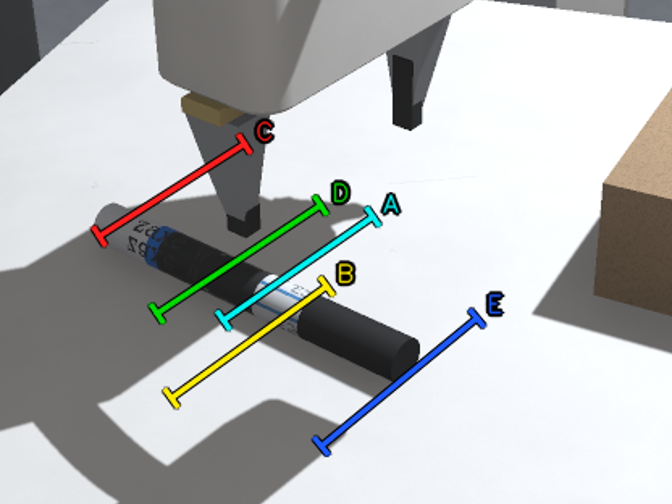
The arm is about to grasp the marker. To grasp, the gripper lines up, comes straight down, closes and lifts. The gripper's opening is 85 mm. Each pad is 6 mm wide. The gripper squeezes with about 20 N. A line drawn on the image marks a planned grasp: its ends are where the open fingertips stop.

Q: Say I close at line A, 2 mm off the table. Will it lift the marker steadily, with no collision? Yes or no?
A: Yes
